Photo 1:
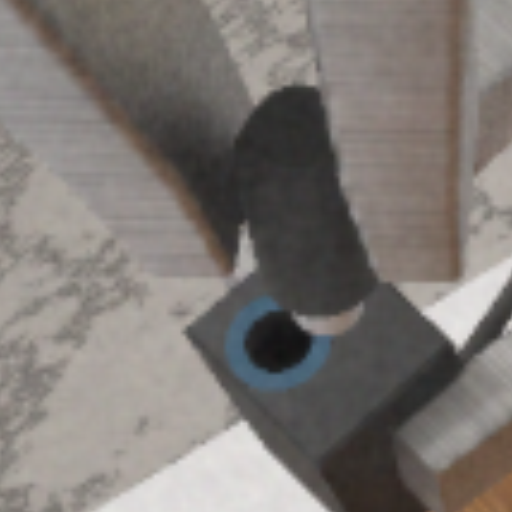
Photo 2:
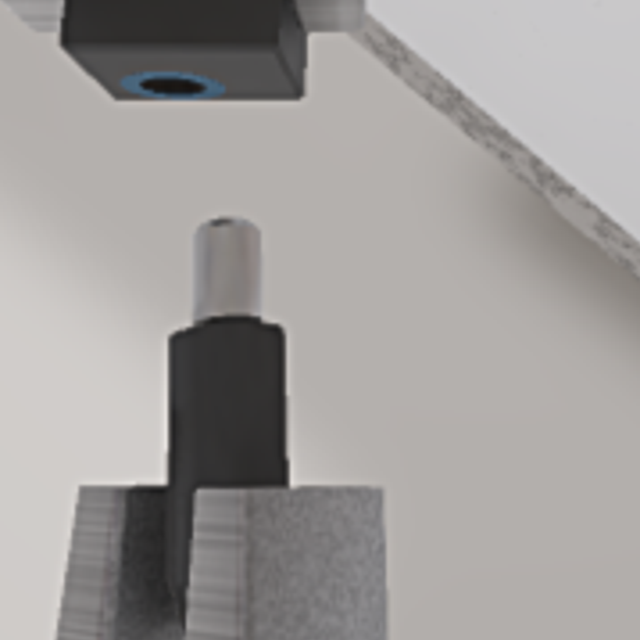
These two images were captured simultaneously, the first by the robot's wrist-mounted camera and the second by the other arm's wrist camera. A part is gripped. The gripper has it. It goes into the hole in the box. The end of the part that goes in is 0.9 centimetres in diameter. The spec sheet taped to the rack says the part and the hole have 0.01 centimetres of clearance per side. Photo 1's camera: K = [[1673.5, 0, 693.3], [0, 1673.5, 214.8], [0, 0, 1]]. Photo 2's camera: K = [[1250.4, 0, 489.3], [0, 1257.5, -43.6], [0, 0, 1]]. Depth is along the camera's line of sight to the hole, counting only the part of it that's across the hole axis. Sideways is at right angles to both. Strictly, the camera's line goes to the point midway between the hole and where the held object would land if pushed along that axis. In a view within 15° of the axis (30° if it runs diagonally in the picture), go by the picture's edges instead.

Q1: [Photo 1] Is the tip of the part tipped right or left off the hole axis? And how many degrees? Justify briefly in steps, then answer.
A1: Tip at (328, 305)
30 mm back along its center line: (310, 202)
If it were straight, that would be at (276, 198)
The difference has a component of 28.5 px right
At about 9.33 px/mm, that's 28.5 / 9.33 = 3.1 mm
Its tail end leans asin(3.1 / 30) = 6° that way, so its tip points left
Answer: left, 6°
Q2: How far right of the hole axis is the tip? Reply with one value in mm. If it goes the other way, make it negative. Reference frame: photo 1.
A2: +7.7
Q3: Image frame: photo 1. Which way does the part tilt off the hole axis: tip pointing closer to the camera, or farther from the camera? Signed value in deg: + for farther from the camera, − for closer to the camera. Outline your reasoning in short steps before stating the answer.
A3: If it were straight, the part would be seen about 26° from end-on
It's seen about 22° from end-on
Its tail end leans 26 - 22 = 4° closer to the camera, so its tip points farther from the camera
Answer: +4
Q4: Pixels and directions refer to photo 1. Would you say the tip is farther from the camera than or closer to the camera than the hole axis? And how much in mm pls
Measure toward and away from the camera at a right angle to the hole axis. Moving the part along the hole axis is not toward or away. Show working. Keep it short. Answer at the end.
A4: Photo 1: tip at (328, 305), hole at (278, 340)
Photo 2: tip at (226, 224), hole at (173, 86)
Let g be the gap along the axis, d the offset away from photo 1's camera, and s the offset to the right in photo 1
s ≈ 7.7 mm
In photo 1 it looks 0.9 mm out along the axis: 0.43 g + 0.9 d - 0.03 s = 0.9
In photo 2 it looks 17.4 mm out along the axis: 0.96 g - 0.27 s = 17.4
Solving: g = 20.3 mm, d = -8.4 mm
Answer: closer, 8.4 mm
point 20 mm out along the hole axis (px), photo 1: (244, 282)
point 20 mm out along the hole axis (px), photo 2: (159, 229)
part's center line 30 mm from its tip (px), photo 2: (228, 469)
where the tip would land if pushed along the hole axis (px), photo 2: (237, 75)
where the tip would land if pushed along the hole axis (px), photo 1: (355, 363)
